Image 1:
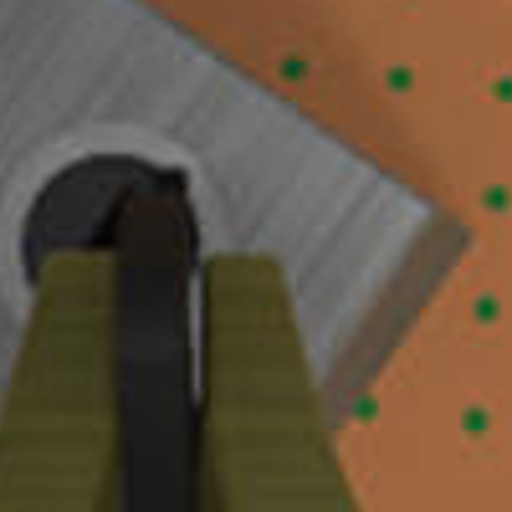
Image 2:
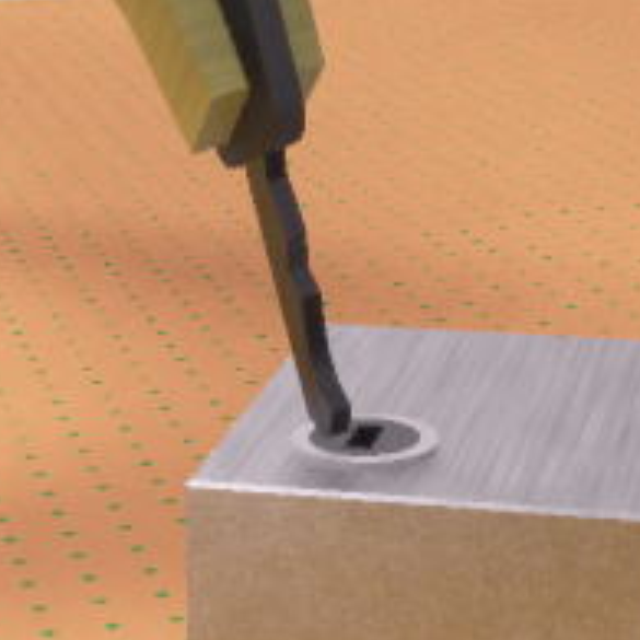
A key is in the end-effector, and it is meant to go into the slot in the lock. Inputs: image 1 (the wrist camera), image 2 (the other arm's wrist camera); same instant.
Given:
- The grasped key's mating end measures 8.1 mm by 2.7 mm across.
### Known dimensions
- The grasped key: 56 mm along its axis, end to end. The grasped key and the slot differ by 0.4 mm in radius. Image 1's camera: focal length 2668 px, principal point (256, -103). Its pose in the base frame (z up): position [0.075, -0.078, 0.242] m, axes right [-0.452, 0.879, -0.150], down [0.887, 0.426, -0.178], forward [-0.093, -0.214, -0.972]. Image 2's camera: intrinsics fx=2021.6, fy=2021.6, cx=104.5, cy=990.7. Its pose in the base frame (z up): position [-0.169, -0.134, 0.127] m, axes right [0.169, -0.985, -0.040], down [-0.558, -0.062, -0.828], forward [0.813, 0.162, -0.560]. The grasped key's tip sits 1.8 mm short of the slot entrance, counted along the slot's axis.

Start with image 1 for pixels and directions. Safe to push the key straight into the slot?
No. Tilt the key's tail end 9 degrees left and 19 degrees toward the top of the picture, pivoting on its tip. Turn it 37 degrees clockwise, as seen from its tail end. Shift the key 5.1 mm left and 2.6 mm toward the bottom of the picture. Then guide it straight in.
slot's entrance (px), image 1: (110, 244)
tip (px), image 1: (171, 207)
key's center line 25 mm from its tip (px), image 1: (166, 308)
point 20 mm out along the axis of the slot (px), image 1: (51, 229)
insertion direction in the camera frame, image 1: [0.15, 0.18, 0.97]
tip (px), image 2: (335, 434)
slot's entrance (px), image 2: (364, 436)
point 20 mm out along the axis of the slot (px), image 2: (369, 275)
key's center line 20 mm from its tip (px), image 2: (294, 272)
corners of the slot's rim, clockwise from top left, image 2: (358, 424), (385, 426), (370, 449), (343, 447)
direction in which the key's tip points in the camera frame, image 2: [0.29, 0.91, 0.29]
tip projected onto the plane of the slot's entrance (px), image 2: (335, 448)
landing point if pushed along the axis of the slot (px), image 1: (176, 209)
